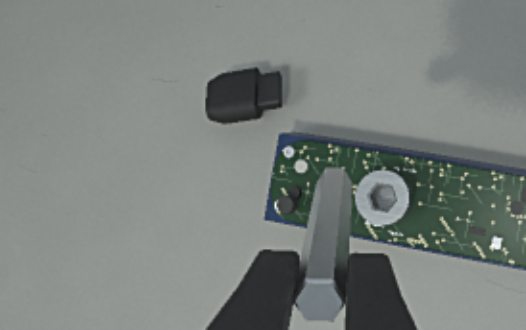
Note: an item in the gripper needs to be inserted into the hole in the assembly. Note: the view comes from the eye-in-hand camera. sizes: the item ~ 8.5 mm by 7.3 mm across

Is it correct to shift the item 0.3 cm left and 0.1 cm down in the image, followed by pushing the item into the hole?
No. Tilt the item's rear end 13 deg left and 21 deg up in the image, pivoting on its tip. Twist it 6 deg clockwise, as seen from its rear end. Then make that move, and guide it straight in.
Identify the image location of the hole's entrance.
[381, 197]
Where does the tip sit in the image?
[334, 182]
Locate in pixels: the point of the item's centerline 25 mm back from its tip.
[329, 219]
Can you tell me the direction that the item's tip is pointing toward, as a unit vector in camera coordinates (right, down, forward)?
[-0.02, -0.36, 0.93]
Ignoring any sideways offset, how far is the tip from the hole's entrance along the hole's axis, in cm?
Unclear from nearly end-on: roughly 6.2 to 8.5 cm. A look from the side would settle it.
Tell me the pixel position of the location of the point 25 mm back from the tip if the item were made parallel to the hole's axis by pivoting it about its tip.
[299, 174]
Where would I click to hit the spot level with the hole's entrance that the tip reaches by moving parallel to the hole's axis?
[390, 194]
